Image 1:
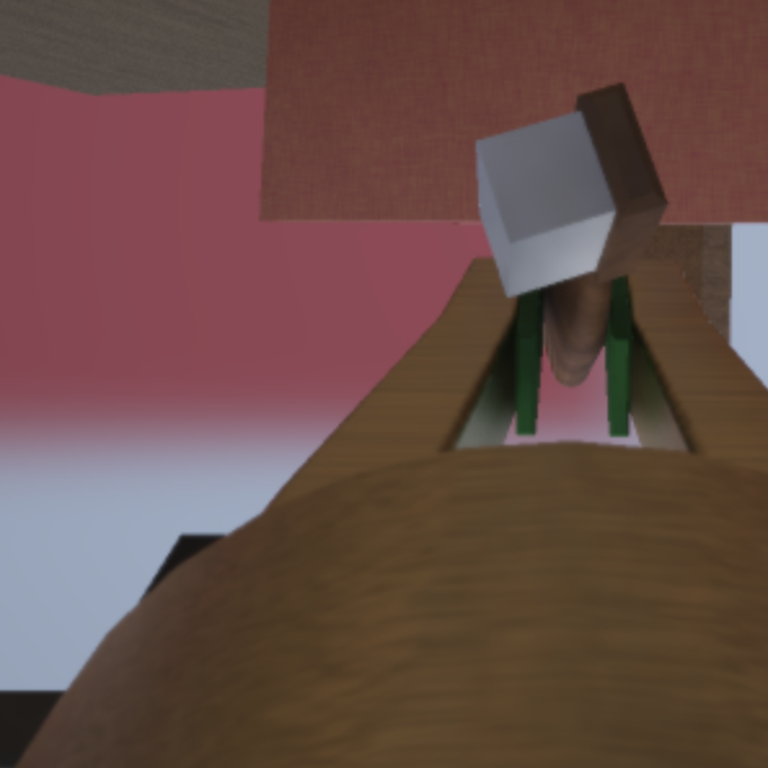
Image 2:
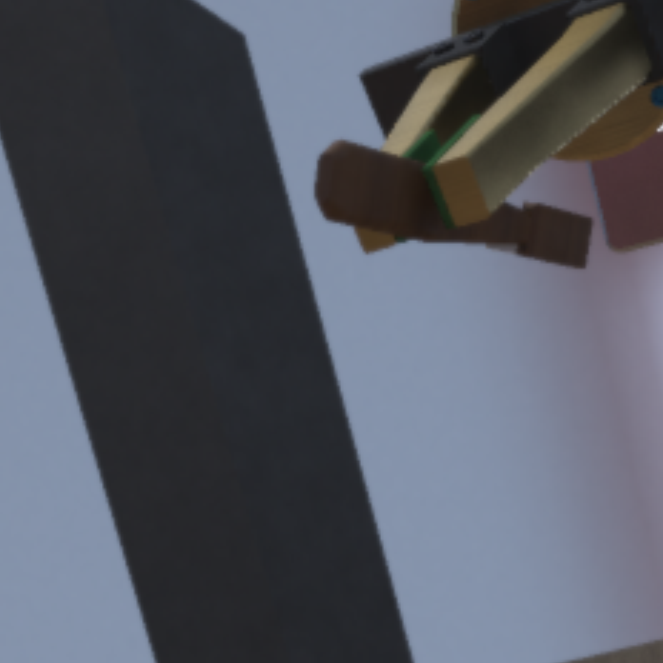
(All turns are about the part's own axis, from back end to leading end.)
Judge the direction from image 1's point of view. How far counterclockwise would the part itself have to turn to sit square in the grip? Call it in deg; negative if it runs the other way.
-20

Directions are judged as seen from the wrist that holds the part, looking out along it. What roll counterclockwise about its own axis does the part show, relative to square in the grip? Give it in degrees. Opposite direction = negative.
20
